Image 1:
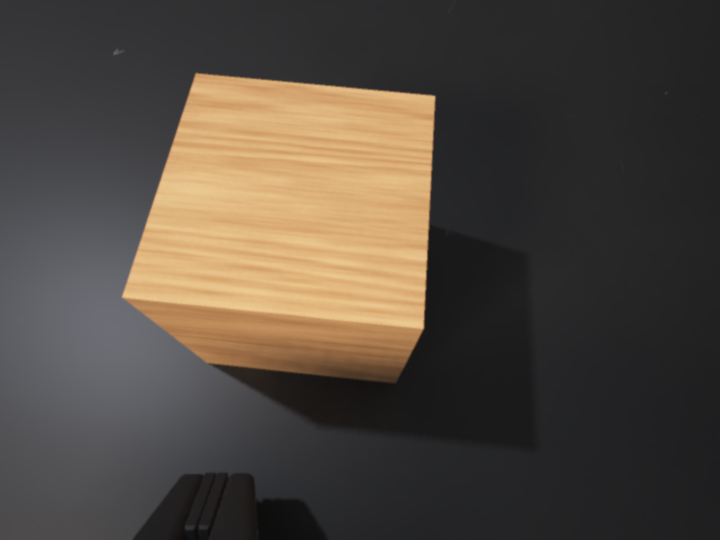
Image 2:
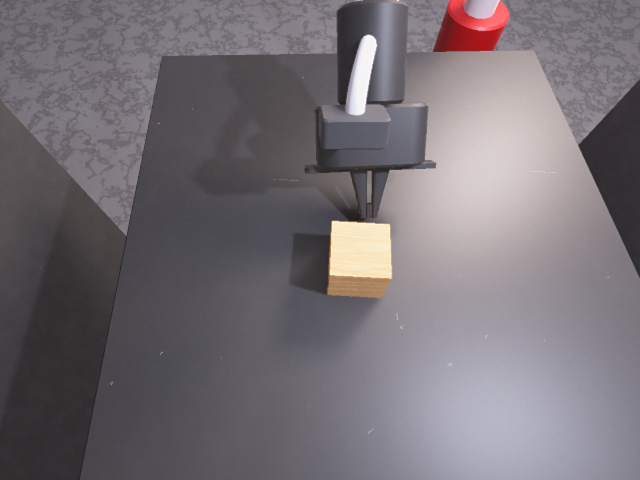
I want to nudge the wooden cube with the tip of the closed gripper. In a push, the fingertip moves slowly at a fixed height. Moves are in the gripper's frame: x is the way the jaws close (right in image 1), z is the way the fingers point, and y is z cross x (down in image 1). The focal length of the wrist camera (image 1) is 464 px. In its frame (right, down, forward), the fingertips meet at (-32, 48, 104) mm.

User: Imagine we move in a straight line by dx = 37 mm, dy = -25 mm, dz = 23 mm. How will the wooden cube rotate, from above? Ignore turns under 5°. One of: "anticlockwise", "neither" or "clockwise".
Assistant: anticlockwise

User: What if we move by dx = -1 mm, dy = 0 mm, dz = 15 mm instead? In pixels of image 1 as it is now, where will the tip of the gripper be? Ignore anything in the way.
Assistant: (230, 439)

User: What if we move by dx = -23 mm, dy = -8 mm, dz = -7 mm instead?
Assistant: (91, 478)
